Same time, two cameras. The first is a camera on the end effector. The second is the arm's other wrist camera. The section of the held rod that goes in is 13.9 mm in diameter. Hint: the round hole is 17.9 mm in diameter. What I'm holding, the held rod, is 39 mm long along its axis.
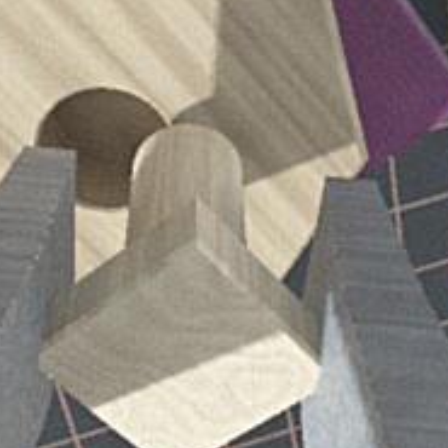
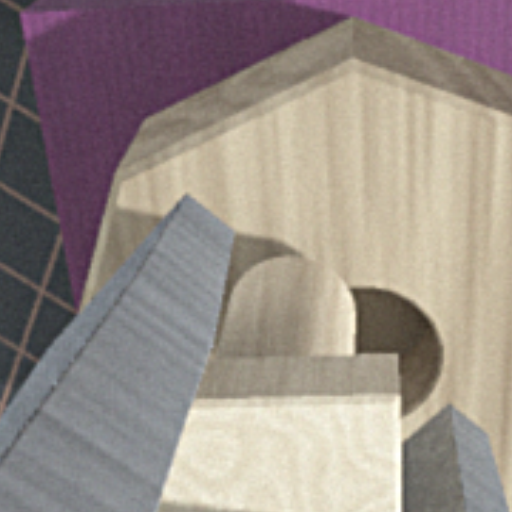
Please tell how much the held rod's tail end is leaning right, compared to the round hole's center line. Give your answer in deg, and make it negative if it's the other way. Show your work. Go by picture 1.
Tip at x=187, y=167
30 mm back along its center line: x=184, y=314
If it were straight, that would be at x=182, y=314
The difference has a component of 2.2 px right
At about 9.68 px/mm, that's 2.2 / 9.68 = 0.2 mm
Its tail end leans asin(0.2 / 30) = 0° that way
Answer: 0
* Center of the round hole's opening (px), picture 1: x=106, y=152
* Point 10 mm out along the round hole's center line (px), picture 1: x=99, y=192
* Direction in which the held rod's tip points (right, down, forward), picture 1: [-0.01, -0.60, 0.80]
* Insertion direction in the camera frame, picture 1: [0.00, -0.60, 0.80]
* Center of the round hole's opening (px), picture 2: x=361, y=359
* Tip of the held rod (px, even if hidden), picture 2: x=292, y=309
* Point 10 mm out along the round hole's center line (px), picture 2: x=362, y=403
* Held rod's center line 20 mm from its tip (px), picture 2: x=280, y=400
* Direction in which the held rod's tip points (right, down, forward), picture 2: [0.05, -0.53, 0.85]
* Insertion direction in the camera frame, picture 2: [0.05, -0.53, 0.84]
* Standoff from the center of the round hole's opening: 1.9 mm
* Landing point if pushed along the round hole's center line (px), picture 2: x=293, y=301
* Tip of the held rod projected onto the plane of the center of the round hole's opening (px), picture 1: x=188, y=159
